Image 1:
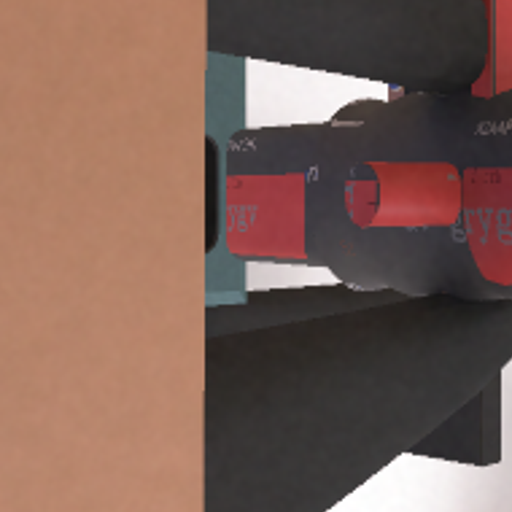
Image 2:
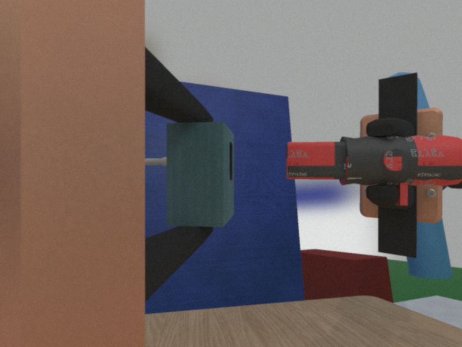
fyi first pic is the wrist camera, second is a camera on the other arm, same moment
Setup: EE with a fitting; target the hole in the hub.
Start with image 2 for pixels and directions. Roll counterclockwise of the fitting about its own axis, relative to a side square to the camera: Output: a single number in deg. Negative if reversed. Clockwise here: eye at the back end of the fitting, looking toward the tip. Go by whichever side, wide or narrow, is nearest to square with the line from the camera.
-3
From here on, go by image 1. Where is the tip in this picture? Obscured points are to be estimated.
[265, 194]
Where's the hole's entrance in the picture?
[177, 194]
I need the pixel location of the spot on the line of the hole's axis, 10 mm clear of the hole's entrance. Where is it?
[210, 194]
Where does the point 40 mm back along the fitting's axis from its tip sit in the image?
[455, 194]
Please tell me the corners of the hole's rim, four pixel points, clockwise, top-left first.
[137, 132], [216, 135], [216, 252], [136, 255]
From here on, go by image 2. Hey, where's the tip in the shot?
[286, 161]
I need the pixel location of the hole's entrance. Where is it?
[231, 161]
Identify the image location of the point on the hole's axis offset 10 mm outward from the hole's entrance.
[252, 161]
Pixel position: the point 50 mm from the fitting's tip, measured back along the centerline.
[405, 160]
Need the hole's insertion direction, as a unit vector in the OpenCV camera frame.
[-0.99, 0.00, 0.11]
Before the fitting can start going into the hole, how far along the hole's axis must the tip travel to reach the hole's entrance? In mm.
25.0 mm
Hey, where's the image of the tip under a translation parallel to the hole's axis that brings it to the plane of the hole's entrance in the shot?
[231, 161]
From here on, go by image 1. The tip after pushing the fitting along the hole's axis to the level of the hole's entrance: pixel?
[179, 194]
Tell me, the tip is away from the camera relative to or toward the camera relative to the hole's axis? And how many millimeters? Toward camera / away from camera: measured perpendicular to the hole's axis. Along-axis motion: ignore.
away, 0.2 mm
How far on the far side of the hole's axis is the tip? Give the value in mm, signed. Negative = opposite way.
0.2
